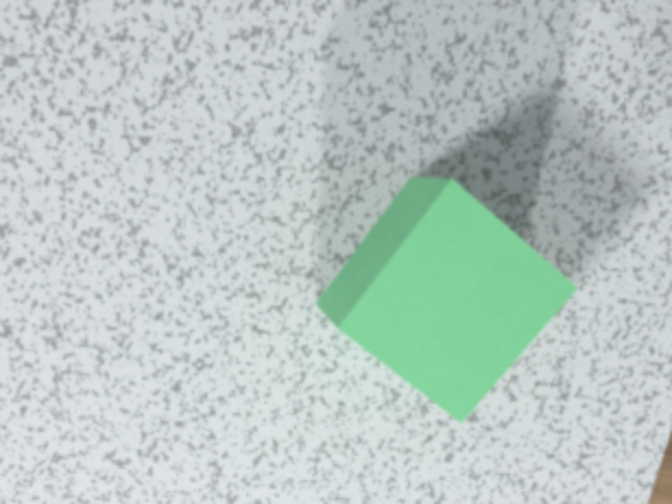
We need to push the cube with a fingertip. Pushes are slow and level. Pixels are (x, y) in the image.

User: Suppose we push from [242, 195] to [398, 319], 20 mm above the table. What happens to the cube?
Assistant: It slides, and turns counterclockwise by about 35° (seen from above).
